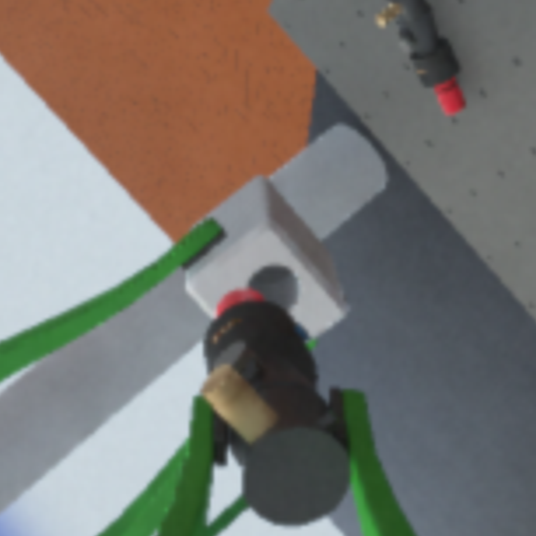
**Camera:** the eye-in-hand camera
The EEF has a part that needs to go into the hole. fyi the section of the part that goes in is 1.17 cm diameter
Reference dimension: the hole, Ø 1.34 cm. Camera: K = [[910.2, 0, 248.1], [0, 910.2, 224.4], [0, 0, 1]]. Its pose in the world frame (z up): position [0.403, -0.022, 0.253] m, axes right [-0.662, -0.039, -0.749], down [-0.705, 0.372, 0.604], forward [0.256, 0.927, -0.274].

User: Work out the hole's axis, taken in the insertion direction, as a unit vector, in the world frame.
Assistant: [0.52, 0.74, -0.43]
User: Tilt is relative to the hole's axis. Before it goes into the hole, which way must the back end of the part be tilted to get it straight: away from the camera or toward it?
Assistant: The back end must be tilted 3.6° away from the camera.
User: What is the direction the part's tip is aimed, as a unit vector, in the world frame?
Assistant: [0.52, 0.79, -0.33]
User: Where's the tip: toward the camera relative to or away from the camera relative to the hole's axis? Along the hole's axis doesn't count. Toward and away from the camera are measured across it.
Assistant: Toward
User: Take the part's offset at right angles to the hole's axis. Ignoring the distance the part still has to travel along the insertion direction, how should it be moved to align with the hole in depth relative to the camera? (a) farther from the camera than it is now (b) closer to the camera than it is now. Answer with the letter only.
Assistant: a
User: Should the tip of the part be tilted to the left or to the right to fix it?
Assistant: The tip should be tilted to the right.
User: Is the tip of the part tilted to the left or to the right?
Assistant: The tip is tilted to the left.
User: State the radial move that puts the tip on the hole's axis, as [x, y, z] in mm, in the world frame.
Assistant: [-7.5, 2.2, -5.2]
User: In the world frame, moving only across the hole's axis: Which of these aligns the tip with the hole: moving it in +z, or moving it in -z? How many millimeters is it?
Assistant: 5.2 mm -z
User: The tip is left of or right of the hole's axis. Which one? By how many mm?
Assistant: 8.3 mm left
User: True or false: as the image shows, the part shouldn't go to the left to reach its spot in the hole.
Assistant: True
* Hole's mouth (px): [274, 290]
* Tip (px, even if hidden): [241, 312]
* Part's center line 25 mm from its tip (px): [257, 358]
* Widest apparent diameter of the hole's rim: 55 px
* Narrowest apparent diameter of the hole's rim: 49 px
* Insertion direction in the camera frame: [-0.05, -0.35, 0.94]
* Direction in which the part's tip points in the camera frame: [-0.13, -0.27, 0.95]
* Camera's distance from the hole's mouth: 22.3 cm
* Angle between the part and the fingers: 10.5 deg
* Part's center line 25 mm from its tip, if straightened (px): [246, 367]
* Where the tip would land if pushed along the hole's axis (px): [238, 278]
